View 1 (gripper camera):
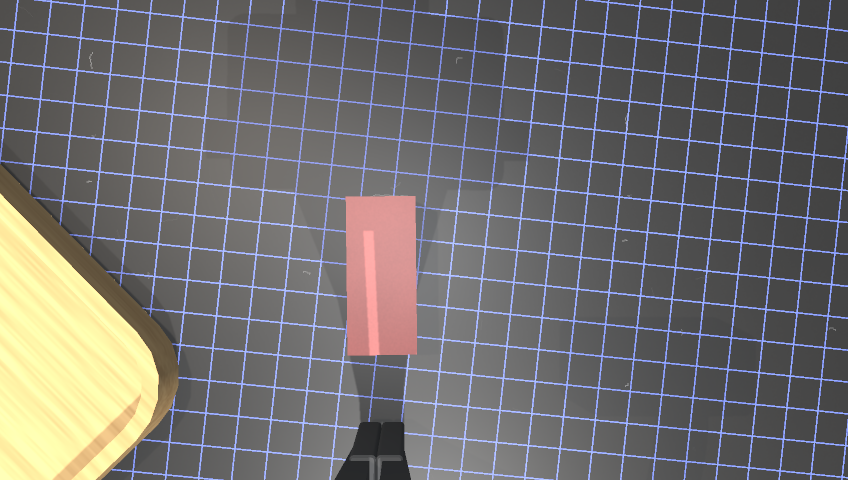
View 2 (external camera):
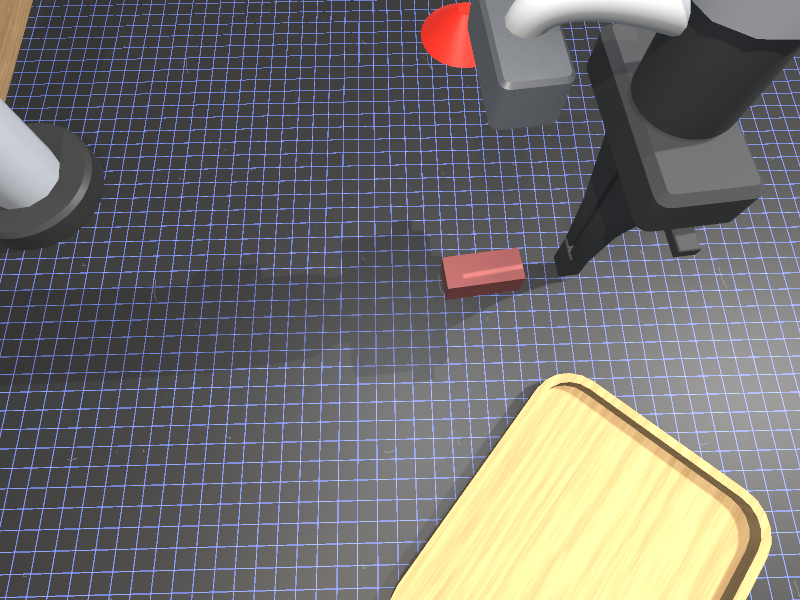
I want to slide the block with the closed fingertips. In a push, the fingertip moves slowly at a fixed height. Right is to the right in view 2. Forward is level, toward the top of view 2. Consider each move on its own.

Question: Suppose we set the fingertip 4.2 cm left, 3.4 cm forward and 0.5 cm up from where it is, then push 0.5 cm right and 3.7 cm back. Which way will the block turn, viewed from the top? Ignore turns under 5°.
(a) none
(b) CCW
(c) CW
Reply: c

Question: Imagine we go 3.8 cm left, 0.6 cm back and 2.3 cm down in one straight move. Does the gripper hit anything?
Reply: Yes.

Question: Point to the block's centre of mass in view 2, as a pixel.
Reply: (481, 274)

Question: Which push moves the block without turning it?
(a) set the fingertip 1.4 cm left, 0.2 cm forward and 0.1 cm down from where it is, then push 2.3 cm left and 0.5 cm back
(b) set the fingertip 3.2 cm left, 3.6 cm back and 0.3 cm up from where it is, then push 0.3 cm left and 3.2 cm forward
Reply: (a)

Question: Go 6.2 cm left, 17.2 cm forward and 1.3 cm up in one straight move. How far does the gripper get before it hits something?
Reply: All the way

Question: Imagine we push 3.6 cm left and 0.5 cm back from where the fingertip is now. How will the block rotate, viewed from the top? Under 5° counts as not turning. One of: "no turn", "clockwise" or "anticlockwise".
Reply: no turn

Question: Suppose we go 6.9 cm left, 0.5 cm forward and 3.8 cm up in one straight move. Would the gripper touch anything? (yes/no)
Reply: no

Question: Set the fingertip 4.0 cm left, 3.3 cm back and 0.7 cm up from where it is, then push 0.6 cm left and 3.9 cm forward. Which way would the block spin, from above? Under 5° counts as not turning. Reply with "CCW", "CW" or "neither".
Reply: CCW

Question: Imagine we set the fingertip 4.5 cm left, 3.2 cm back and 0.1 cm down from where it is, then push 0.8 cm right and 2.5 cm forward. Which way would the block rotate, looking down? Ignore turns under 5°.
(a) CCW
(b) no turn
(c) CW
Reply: a

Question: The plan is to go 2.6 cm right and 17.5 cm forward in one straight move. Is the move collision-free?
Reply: Yes.
